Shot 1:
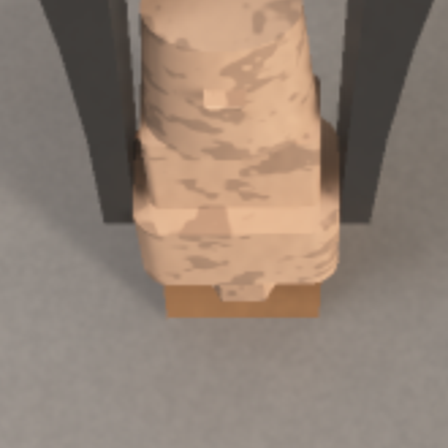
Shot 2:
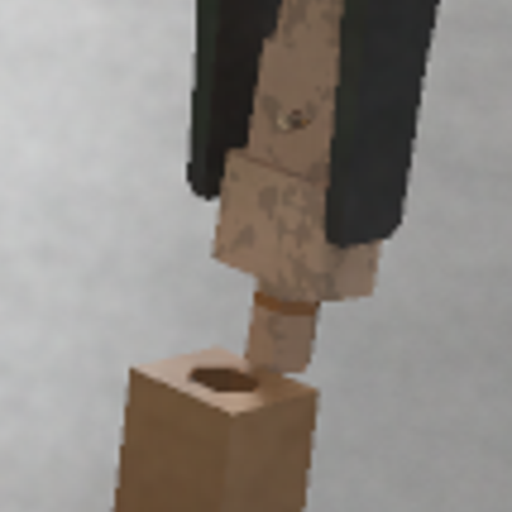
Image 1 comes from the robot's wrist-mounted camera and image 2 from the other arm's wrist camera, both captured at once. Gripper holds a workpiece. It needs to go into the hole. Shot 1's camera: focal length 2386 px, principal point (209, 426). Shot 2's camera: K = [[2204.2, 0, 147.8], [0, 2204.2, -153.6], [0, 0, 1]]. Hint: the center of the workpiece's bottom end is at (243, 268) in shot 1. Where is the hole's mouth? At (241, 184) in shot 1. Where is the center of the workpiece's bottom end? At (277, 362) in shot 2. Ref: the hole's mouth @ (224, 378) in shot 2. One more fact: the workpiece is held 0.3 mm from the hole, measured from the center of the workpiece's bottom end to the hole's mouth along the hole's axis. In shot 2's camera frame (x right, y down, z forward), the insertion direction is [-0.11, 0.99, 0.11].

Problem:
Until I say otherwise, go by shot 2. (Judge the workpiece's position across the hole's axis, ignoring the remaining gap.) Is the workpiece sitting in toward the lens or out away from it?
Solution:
out
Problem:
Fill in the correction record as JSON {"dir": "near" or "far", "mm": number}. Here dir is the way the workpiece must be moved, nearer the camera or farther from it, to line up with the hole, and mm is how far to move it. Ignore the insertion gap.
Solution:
{"dir": "near", "mm": 5.6}
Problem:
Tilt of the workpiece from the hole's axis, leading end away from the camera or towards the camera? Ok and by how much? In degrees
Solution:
0°
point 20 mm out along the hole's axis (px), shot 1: (239, 64)
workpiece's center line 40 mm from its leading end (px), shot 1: (223, 32)
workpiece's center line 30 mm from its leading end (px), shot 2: (329, 40)
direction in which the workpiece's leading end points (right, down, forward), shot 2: [-0.15, 0.98, 0.10]
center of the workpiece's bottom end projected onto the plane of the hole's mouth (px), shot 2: (276, 365)
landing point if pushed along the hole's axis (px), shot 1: (243, 270)
